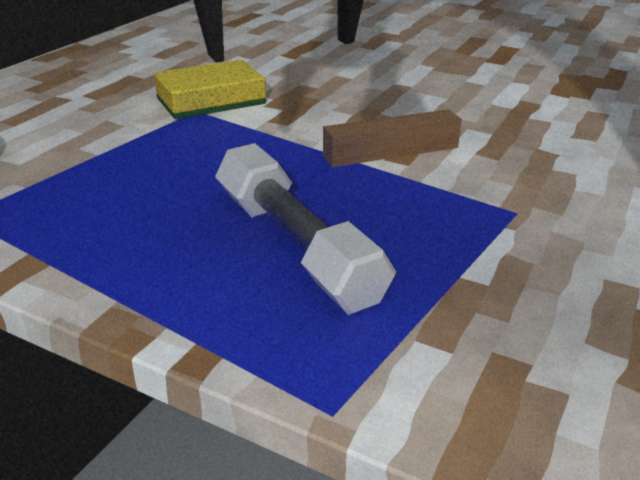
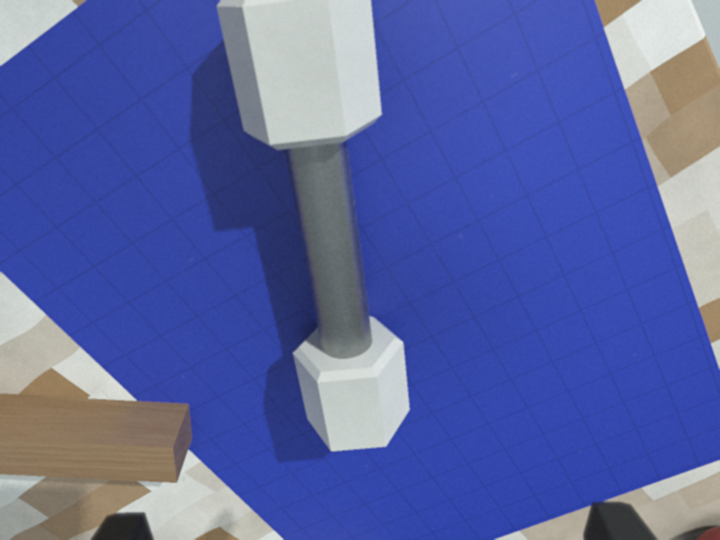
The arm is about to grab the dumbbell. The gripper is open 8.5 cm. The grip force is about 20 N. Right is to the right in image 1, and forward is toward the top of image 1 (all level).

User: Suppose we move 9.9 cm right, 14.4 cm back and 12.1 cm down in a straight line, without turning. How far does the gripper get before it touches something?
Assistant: All the way
